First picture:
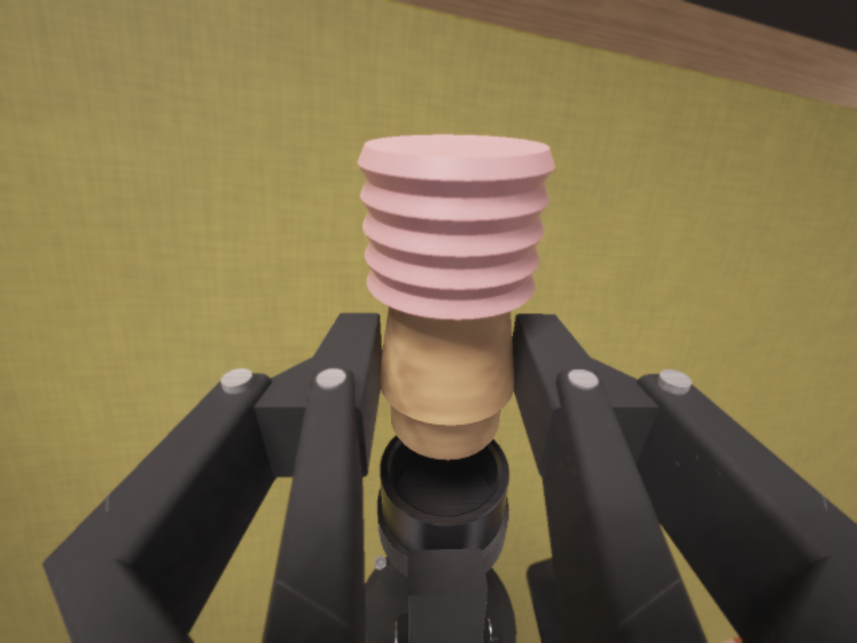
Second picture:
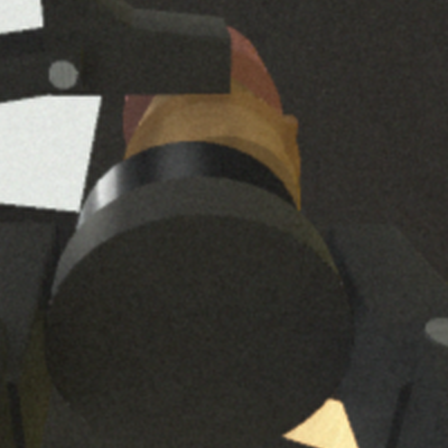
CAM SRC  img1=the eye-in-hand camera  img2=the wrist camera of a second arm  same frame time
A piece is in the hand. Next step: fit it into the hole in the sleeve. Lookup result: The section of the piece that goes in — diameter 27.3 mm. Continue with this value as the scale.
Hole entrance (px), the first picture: [444, 463]
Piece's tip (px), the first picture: [444, 418]
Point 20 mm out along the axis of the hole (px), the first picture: [446, 404]
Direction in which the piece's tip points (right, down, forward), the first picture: [-0.01, 0.86, 0.51]
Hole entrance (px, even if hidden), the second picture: [188, 244]
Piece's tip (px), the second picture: [217, 210]
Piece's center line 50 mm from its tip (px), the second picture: [199, 107]
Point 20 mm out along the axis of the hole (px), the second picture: [183, 185]
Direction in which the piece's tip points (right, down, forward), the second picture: [0.00, 0.48, -0.88]
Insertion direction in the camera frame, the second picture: [0.00, 0.48, -0.88]
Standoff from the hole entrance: 10.5 mm
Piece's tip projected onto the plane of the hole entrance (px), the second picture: [224, 243]
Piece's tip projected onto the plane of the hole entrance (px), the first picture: [443, 447]
